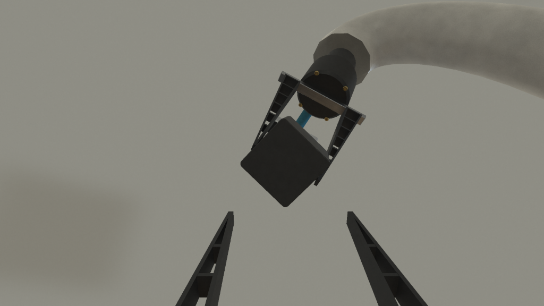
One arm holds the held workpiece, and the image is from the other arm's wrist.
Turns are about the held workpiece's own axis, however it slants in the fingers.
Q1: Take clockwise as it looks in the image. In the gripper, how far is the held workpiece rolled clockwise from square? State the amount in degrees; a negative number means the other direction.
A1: +15

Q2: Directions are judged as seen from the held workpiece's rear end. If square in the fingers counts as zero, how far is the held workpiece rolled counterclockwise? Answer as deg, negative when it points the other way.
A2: +15
